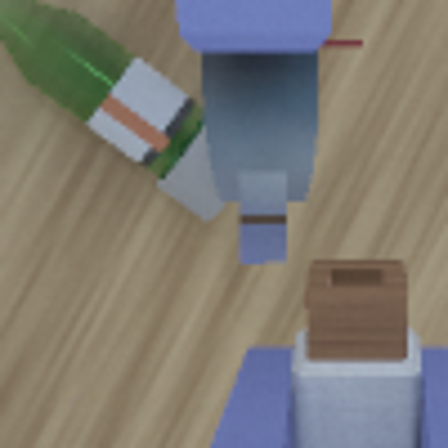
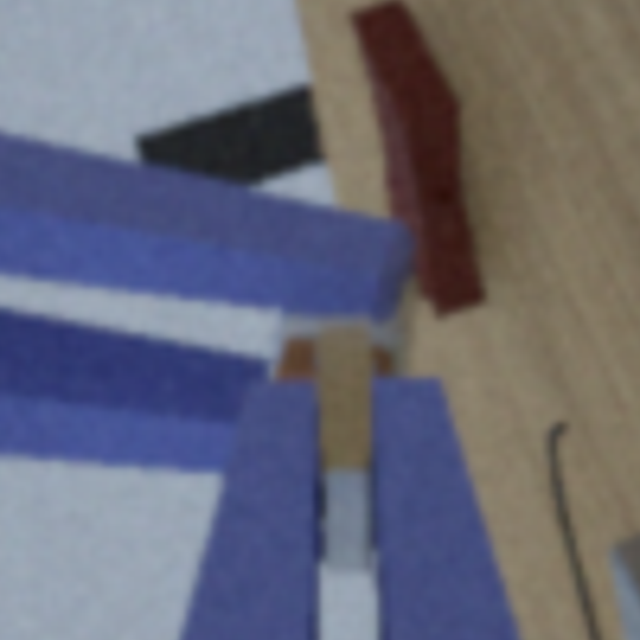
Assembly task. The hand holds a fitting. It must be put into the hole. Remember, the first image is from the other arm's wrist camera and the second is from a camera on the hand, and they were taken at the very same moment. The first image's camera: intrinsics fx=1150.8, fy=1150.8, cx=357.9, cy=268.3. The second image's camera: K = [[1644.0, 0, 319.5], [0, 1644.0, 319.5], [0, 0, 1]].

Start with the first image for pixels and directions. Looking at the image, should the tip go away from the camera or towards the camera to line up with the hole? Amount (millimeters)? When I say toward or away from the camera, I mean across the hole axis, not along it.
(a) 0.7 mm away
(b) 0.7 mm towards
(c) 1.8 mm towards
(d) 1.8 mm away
c

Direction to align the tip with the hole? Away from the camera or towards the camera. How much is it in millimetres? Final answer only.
towards, 1.8 mm

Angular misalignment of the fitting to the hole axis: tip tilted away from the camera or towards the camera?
towards

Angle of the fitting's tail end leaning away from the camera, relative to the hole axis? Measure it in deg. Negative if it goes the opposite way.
+8

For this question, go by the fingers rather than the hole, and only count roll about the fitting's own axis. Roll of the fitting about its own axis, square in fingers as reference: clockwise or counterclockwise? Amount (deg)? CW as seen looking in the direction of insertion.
Can't tell exactly from this view: probably between 19 degrees clockwise and 11 degrees counterclockwise. I'd look again from closer, or from another side.

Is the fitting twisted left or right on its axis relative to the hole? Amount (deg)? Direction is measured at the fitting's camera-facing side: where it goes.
Hard to tell from this view: somewhere between 5 degrees left and 25 degrees right. I'd look again from closer, or from another side.
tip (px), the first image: [264, 259]
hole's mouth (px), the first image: [357, 276]
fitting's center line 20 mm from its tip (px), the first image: [260, 63]
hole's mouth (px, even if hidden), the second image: [324, 424]
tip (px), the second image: [344, 339]
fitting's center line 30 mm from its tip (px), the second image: [347, 515]
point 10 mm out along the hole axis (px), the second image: [308, 477]
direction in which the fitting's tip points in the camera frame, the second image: [0.01, -0.42, 0.91]
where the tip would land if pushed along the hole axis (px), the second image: [346, 333]
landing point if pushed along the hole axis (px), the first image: [264, 271]

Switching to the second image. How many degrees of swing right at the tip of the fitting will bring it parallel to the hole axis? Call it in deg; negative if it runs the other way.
+8

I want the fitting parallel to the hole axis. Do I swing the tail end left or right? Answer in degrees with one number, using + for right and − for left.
-8
